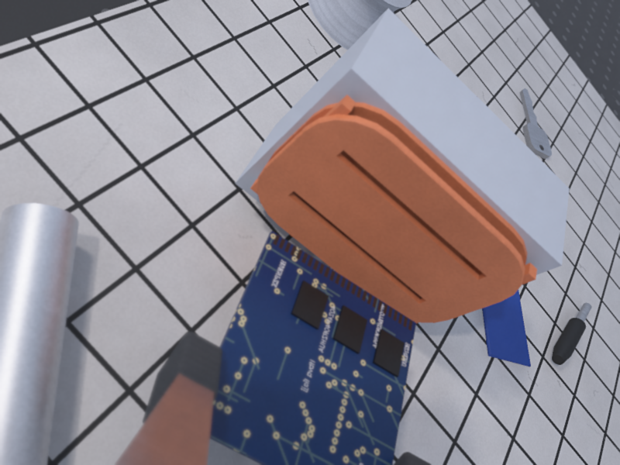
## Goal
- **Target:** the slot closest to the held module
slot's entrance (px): (359, 249)
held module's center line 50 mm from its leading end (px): (299, 438)
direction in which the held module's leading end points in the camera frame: [0.26, -0.71, 0.65]

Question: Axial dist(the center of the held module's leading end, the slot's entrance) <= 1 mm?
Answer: no
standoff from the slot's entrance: 11 mm
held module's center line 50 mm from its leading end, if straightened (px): (280, 432)
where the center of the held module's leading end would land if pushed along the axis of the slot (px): (356, 253)
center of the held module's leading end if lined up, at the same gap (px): (348, 275)

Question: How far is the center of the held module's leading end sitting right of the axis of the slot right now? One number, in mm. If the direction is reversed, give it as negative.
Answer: 0

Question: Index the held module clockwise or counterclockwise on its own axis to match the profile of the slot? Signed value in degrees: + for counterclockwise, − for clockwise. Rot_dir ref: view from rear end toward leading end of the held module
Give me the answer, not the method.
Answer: -4

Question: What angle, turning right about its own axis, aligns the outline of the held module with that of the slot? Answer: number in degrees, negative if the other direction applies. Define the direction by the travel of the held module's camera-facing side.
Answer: 4

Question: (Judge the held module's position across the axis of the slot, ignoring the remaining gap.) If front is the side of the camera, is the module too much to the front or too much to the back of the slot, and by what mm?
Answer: Too much to the back, 2 mm.

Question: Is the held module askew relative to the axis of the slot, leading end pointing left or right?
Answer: left

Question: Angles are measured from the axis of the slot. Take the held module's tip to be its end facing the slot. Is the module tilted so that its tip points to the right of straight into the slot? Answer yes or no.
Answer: no

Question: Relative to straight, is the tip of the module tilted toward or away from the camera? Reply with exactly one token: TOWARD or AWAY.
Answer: AWAY

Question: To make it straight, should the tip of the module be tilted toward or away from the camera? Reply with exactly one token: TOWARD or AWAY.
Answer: TOWARD
